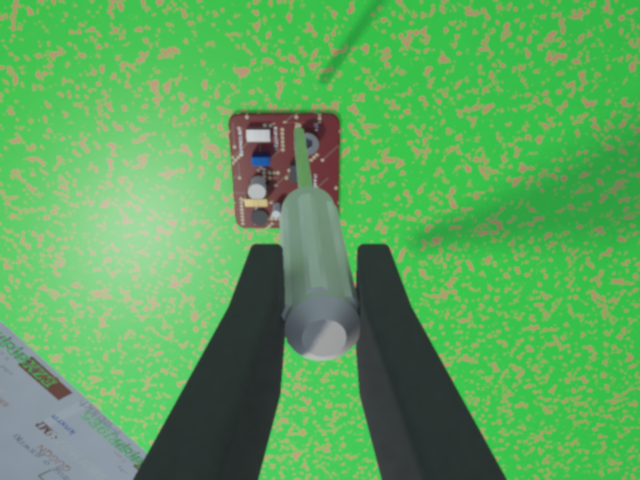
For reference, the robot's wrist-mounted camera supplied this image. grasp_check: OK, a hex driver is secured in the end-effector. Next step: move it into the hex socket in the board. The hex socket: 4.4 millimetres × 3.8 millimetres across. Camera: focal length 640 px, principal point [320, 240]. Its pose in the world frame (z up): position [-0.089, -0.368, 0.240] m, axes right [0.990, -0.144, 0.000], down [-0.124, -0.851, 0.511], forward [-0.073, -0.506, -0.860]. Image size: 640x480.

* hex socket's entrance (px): [306, 144]
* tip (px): [298, 131]
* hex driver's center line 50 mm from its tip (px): [304, 178]
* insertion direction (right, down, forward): [0.00, -0.51, 0.86]
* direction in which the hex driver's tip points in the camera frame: [-0.06, -0.43, 0.90]
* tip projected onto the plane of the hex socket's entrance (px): [299, 120]

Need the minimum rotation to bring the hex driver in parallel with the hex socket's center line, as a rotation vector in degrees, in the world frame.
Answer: [5, -4, 0]

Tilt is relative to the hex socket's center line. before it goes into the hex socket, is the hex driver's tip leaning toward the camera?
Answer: no

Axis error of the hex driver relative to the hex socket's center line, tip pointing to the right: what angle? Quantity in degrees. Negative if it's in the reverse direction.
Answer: -3

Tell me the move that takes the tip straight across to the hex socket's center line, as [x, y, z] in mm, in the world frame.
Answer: [1.3, -9.9, 0.0]

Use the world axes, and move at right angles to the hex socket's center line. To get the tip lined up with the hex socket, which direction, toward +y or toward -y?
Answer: -y

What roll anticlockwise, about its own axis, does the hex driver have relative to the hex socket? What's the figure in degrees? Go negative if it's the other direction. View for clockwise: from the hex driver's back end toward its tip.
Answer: 0

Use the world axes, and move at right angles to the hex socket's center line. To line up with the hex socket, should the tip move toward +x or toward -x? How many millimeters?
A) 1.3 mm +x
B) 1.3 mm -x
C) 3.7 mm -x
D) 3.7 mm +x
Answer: A

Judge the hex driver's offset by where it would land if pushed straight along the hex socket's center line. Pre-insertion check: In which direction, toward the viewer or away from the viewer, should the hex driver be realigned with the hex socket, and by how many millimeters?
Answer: Away from the viewer, 9.4 mm
